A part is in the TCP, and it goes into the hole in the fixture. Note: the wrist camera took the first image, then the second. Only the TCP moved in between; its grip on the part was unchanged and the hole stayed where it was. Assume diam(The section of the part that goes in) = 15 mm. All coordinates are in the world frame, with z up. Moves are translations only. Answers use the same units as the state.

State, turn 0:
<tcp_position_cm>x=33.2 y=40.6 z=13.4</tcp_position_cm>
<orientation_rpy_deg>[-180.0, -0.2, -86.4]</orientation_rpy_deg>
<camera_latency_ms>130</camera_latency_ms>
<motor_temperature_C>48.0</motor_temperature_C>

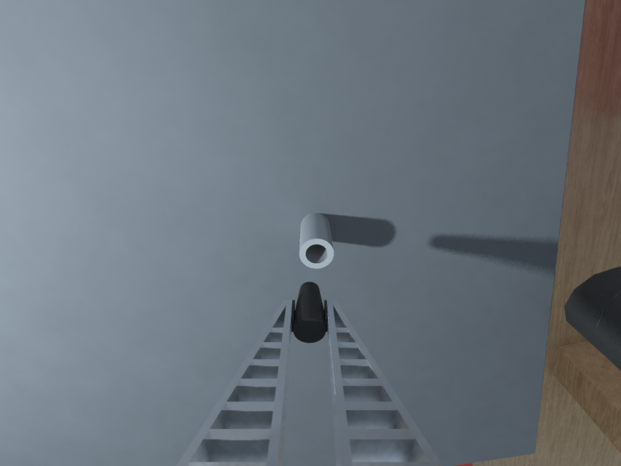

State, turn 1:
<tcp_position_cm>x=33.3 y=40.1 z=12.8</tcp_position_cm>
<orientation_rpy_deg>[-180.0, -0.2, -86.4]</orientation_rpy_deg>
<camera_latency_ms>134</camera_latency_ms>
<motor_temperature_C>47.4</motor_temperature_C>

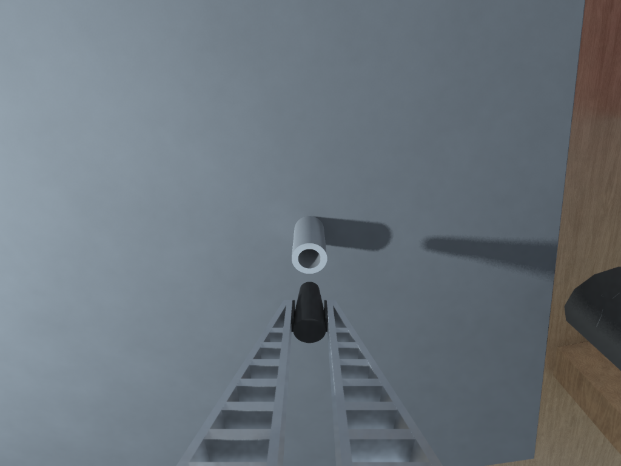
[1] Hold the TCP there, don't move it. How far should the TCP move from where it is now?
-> x=0.0 y=0.0 z=0.0
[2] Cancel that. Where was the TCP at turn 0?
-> x=33.2 y=40.6 z=13.4
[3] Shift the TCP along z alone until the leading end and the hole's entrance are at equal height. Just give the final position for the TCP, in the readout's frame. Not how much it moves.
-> x=33.3 y=40.1 z=9.4
